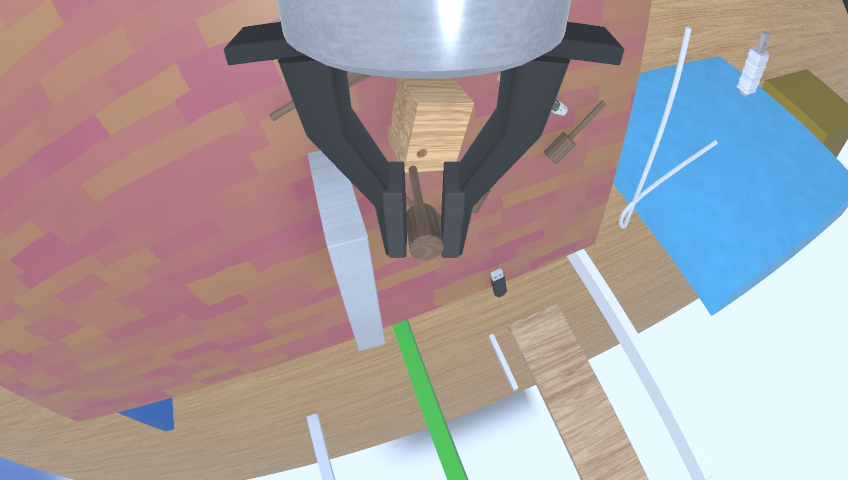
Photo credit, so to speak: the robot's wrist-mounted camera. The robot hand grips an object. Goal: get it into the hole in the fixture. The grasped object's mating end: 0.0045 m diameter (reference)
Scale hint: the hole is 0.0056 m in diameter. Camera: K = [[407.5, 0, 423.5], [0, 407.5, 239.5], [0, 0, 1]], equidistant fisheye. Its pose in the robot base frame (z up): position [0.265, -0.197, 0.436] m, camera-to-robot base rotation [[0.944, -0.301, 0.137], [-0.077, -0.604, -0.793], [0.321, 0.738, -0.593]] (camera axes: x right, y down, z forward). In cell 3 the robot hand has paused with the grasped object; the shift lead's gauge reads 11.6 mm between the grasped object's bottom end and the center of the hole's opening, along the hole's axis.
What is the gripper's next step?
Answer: Tilt the object's tail end 8 degrees right and 13 degrees to the far side, pivoting on its tip. Move the object 8.0 mm right and 4.2 mm to the far side. Then slide it straight in.
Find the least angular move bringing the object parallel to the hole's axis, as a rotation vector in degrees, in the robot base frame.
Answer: [10, 11, 0]
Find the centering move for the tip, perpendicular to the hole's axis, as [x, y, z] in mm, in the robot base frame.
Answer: [8.8, -1.9, 0.0]
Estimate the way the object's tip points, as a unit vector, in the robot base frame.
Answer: [0.19, -0.17, -0.97]
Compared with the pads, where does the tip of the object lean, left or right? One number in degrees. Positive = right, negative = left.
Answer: -7
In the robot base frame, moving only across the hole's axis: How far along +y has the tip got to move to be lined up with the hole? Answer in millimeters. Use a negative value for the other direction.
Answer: -1.9
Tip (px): (412, 169)
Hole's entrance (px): (422, 153)
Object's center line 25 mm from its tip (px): (417, 198)
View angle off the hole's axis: 43 degrees
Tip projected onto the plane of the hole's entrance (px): (406, 155)
